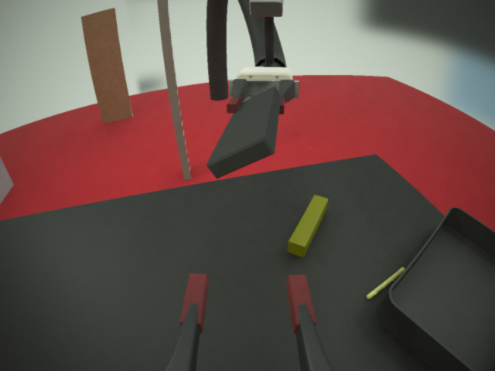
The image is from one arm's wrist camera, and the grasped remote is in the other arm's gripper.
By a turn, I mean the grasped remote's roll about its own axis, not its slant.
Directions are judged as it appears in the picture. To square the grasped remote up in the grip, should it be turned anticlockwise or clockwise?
clockwise
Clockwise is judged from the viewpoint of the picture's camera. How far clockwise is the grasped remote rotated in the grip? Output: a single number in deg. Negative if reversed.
-29
